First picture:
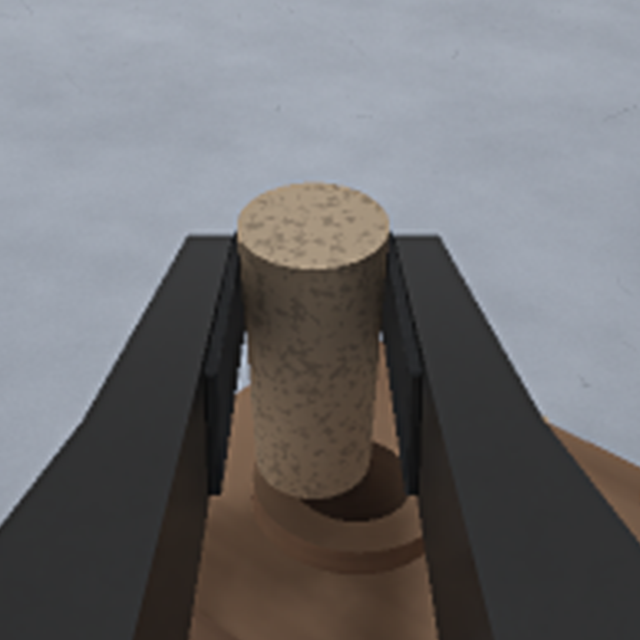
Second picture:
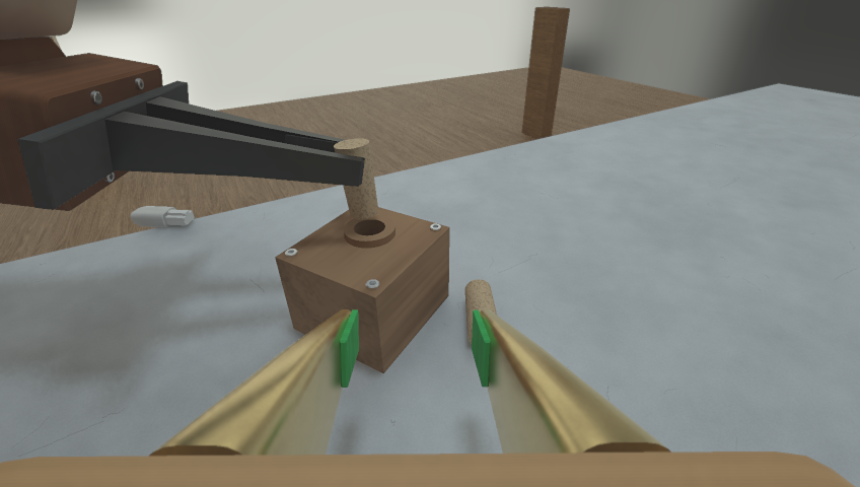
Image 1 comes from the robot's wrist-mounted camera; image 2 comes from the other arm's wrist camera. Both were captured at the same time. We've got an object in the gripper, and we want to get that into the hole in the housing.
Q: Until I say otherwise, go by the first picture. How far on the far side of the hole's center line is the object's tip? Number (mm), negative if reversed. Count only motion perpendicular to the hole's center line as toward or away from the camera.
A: -2.5
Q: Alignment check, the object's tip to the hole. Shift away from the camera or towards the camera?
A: Away
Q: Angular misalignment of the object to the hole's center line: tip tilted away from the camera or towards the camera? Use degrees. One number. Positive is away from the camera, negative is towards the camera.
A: 4
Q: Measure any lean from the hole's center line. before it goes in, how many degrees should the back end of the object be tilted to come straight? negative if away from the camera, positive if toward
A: -4°
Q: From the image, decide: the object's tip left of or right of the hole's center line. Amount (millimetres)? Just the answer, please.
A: 5.2 mm left
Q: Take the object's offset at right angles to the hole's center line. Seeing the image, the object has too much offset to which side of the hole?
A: The left
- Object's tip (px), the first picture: (313, 455)
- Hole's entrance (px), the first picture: (351, 477)
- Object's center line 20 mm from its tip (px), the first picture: (313, 337)
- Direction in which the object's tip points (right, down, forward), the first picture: [0.00, 0.81, 0.59]
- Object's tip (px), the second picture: (364, 213)
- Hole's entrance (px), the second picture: (369, 227)
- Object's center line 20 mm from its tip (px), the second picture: (357, 176)
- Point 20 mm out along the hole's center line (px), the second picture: (365, 192)
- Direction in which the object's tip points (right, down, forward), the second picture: [0.09, 0.87, 0.49]
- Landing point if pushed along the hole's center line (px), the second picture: (365, 222)
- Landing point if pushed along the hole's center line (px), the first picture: (310, 486)
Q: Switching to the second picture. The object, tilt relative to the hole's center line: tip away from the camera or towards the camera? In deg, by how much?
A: 4° towards
